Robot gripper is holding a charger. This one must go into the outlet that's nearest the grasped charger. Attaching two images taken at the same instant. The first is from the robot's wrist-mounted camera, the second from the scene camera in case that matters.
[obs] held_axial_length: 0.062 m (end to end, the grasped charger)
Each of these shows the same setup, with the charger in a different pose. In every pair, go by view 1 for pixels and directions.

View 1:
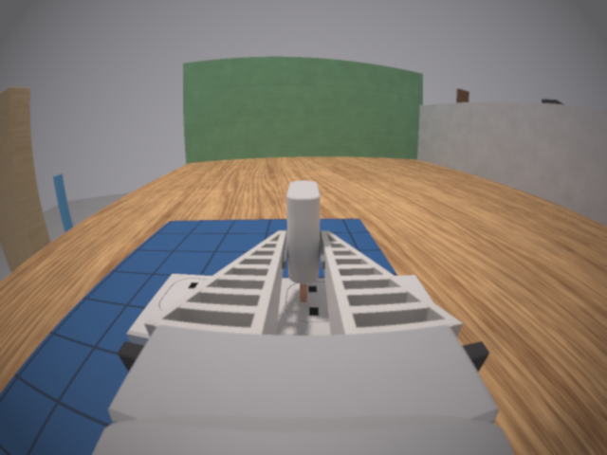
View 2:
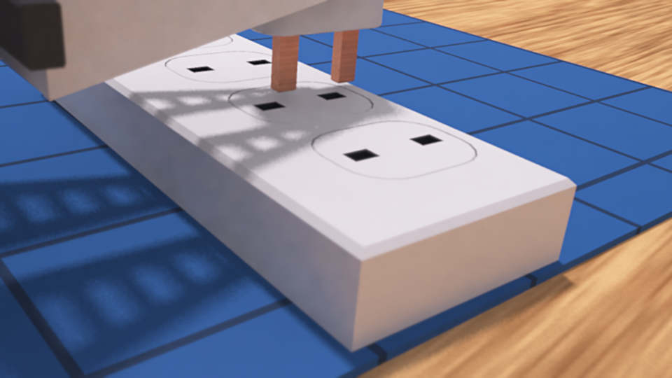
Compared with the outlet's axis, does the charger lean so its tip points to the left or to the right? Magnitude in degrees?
0.0 degrees
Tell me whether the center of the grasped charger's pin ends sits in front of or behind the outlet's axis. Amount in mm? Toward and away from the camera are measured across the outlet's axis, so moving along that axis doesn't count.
8 mm behind
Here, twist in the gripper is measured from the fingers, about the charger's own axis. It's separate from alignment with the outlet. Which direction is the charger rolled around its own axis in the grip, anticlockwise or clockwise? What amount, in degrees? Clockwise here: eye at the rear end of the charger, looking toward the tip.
0.0 degrees
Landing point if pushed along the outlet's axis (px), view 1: (303, 291)
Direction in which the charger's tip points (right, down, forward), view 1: [0.00, 0.93, 0.36]

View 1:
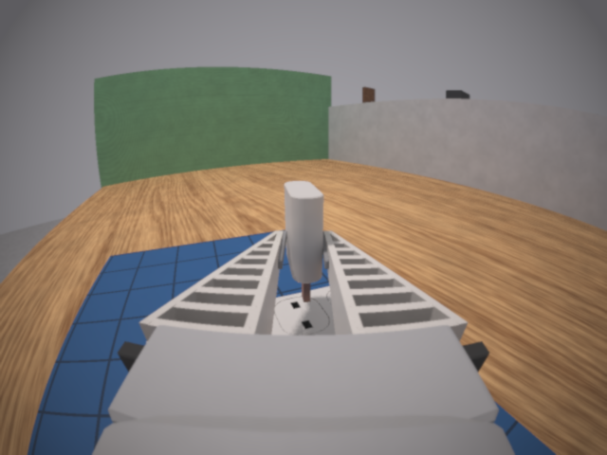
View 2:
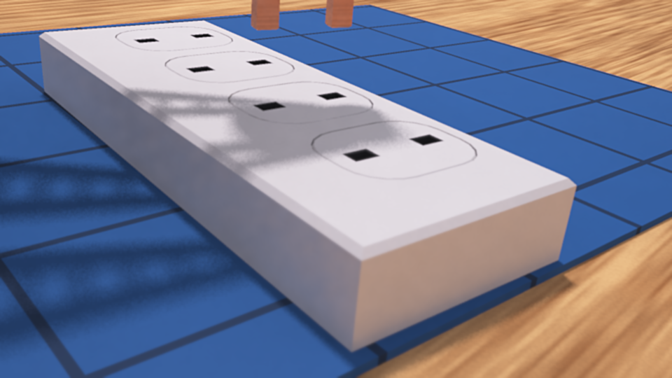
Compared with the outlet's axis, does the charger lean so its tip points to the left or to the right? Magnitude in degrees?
0.0 degrees
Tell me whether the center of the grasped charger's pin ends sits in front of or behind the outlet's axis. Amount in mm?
2 mm in front
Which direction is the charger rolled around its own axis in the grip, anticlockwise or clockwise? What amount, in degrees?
9.7 degrees anticlockwise
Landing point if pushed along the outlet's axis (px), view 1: (303, 315)
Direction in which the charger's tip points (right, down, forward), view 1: [0.01, 0.94, 0.35]

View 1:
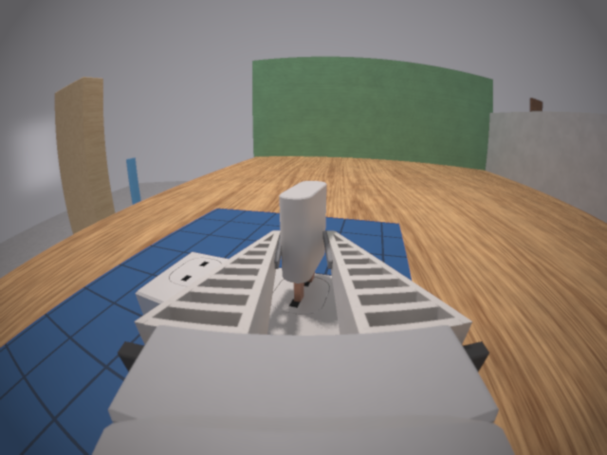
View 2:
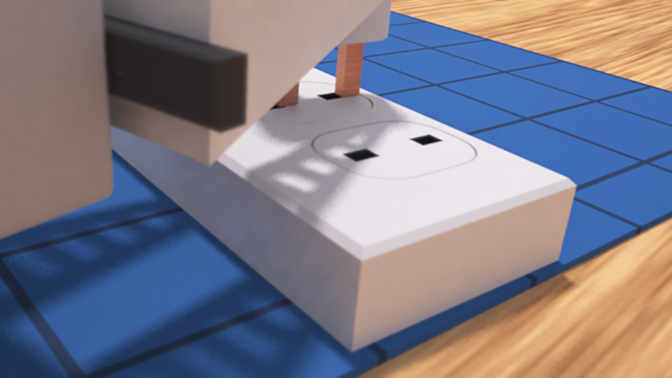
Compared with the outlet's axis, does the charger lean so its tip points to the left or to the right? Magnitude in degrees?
0.0 degrees
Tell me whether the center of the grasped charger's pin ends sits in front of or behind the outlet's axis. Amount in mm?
4 mm behind
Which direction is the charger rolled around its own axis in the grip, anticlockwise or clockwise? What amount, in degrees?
18.3 degrees clockwise
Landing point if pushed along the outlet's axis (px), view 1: (305, 289)
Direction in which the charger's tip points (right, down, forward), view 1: [0.00, 0.93, 0.36]
